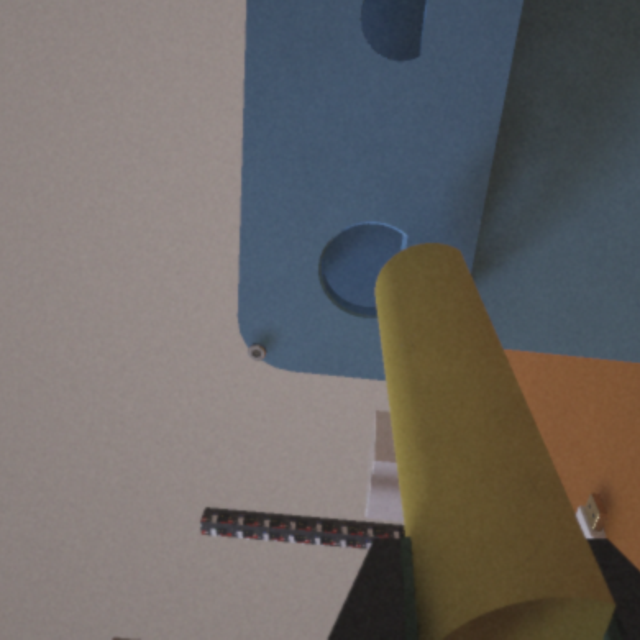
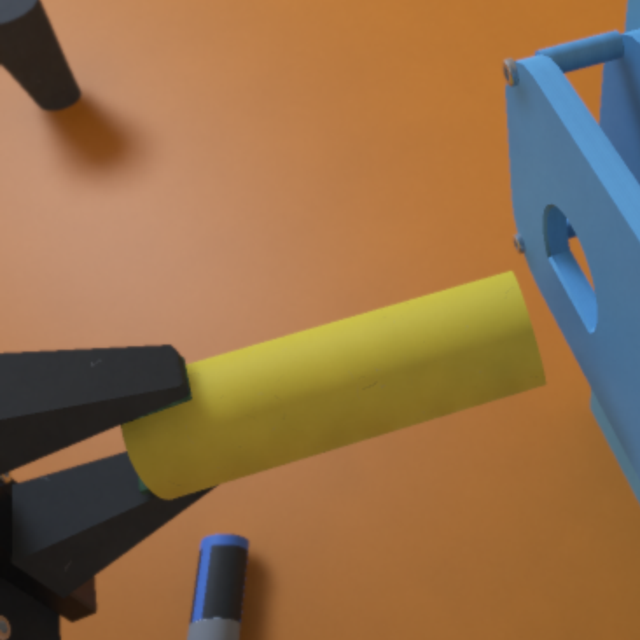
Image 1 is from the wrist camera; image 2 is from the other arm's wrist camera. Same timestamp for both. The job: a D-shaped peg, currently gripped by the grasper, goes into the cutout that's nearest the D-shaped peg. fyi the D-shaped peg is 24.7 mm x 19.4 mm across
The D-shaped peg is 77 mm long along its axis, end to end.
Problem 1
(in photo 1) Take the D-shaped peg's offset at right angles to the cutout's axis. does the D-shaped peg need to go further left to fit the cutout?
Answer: yes
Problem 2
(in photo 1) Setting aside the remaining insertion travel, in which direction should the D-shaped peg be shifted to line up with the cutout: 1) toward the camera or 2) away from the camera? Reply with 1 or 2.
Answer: 1
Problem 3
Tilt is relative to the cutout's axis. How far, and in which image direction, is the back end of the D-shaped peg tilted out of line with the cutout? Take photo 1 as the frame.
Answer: 4° to the right
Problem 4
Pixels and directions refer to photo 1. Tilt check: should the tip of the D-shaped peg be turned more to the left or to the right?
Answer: right
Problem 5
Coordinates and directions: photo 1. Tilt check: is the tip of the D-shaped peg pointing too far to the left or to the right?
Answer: left
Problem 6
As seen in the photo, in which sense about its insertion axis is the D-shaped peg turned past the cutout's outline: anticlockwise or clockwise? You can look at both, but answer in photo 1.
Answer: anticlockwise
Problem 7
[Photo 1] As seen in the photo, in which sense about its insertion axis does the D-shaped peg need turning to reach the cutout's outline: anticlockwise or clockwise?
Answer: clockwise
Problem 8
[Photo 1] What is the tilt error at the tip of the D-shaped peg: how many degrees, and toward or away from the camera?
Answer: 7° toward the camera
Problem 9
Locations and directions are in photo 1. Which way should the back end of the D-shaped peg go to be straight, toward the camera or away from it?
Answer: Toward the camera, by 7°.
